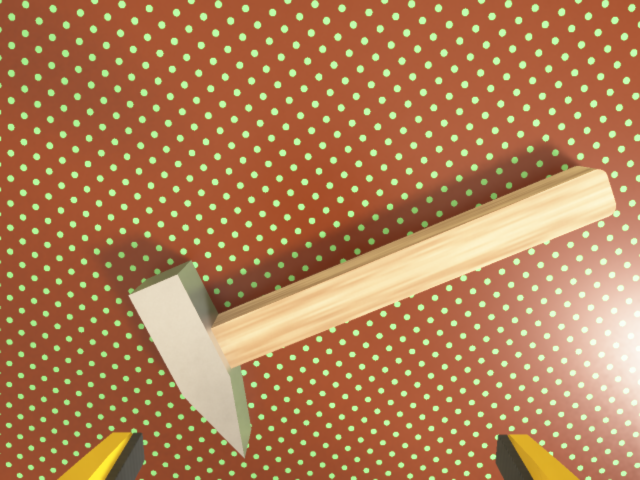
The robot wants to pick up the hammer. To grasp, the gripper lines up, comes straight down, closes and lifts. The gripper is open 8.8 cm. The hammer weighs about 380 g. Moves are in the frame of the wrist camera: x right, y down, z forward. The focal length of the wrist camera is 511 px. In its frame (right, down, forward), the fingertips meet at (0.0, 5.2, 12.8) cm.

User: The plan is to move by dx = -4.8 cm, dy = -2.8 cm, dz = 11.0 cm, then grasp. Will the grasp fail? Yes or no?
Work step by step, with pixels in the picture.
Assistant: Open fingertips: (123, 290) and (312, 290)
Their height above the table: 1.2 cm
Way in: a finger hits the hammer at (318, 291).
Answer: Yes

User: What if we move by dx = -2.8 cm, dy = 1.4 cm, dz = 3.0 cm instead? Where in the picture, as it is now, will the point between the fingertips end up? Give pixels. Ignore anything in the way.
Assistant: (228, 452)

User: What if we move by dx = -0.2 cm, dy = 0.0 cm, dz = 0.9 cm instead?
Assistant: (311, 433)

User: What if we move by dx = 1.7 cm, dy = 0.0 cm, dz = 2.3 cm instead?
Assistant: (377, 414)
